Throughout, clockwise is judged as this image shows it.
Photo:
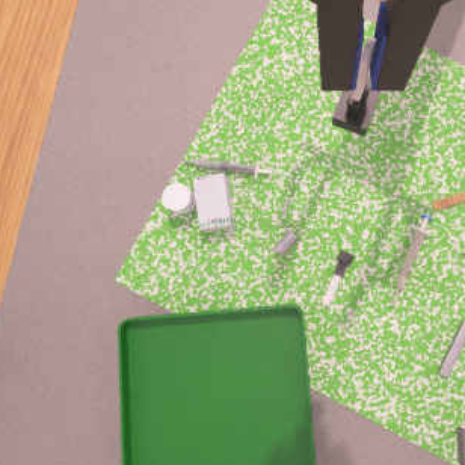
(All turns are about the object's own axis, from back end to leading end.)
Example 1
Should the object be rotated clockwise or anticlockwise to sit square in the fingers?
anticlockwise
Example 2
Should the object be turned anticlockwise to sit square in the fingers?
yes
